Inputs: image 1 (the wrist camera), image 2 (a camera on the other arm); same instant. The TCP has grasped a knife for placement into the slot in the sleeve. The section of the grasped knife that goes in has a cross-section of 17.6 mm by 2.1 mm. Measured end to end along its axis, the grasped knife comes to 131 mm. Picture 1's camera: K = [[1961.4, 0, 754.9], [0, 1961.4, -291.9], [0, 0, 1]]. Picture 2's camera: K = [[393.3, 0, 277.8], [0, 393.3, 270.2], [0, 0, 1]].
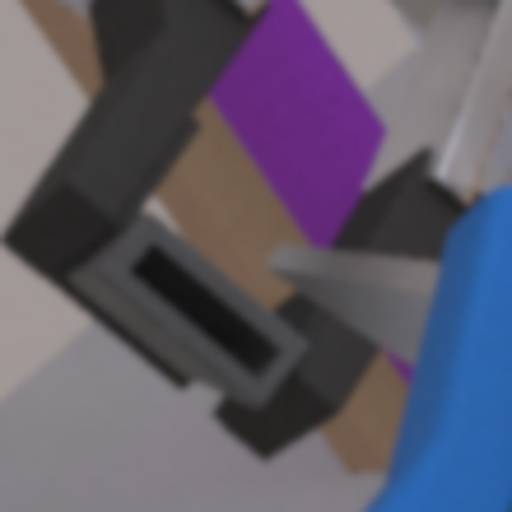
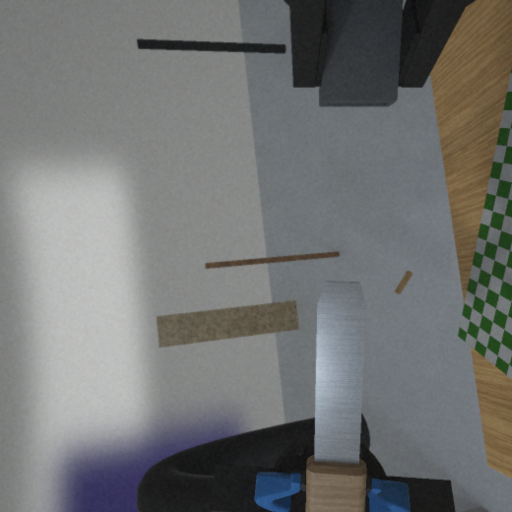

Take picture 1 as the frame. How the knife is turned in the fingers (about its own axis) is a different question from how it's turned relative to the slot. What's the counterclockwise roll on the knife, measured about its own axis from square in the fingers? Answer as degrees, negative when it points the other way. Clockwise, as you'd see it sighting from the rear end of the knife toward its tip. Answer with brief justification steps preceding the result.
Across its tip, its midline runs from (331, 312) to (338, 301)
Square in the fingers, that would run from (331, 312) to (338, 301)
So it's rolled about 0°
Answer: 0

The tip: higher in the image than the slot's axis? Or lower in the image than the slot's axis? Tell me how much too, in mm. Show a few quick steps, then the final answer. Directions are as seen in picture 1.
Tip at (334, 307), slot at (206, 311)
Gap along the axis ≈ 60.2 mm
Pushed straight in, it lands at (198, 277)
Its miss has a component of 34.3 px up in the image
Scale that way ≈ 9.21 px/mm
Offset = 34.3 / 9.21 = 3.7 mm
Answer: higher, 3.7 mm

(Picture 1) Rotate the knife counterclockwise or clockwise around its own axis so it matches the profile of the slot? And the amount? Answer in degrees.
clockwise, 6°
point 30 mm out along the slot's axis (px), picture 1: (266, 328)
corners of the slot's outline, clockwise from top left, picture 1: (153, 240), (283, 350), (259, 381), (127, 271)
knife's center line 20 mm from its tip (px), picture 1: (400, 321)
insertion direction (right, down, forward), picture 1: [-0.44, 0.21, 0.87]
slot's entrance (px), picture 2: (356, 104)
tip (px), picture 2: (342, 281)
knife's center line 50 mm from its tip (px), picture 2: (338, 407)
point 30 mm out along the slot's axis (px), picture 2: (353, 196)
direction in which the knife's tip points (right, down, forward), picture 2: [0.00, -0.98, -0.21]
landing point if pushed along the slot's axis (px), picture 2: (348, 103)
